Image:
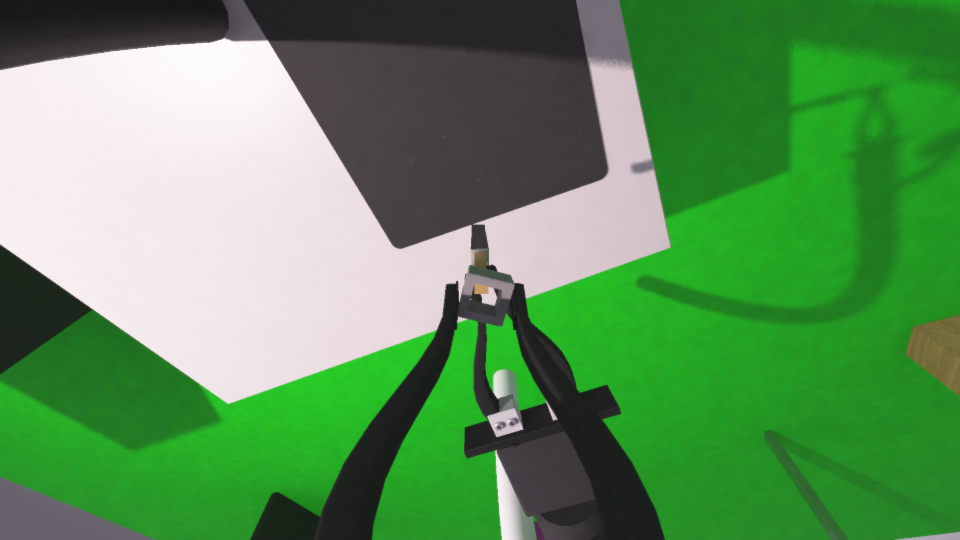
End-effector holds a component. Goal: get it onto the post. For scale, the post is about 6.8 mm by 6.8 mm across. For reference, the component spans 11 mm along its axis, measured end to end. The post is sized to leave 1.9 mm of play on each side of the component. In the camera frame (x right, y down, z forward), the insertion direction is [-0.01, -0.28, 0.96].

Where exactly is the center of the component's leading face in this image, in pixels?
(484, 290)
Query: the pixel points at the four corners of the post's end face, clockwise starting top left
(474, 280), (488, 280), (488, 293), (474, 293)
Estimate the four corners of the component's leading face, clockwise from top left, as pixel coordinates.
(469, 264), (512, 275), (500, 315), (458, 304)
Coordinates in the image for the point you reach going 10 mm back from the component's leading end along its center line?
(485, 299)
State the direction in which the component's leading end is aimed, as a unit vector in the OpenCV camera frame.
[0.00, -0.28, 0.96]
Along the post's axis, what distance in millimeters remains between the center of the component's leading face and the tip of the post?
28.3 mm
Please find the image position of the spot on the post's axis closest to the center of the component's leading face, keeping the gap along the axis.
(482, 309)
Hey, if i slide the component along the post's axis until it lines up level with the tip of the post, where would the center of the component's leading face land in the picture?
(483, 270)
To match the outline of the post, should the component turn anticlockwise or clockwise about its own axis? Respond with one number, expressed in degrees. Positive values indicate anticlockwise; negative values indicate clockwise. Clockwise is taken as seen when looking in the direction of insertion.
15
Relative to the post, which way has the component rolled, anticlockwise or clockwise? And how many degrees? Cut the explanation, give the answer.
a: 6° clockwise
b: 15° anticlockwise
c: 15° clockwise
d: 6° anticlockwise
c
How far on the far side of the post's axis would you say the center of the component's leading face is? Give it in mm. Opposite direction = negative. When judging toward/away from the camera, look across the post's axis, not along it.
-8.0
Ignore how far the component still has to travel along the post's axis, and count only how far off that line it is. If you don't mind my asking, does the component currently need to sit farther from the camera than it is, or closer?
farther
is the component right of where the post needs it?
yes
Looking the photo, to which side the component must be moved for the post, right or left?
Left
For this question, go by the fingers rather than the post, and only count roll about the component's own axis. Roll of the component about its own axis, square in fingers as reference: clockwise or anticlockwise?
clockwise
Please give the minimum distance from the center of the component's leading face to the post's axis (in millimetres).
8.1 mm
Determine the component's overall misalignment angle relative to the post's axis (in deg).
1°
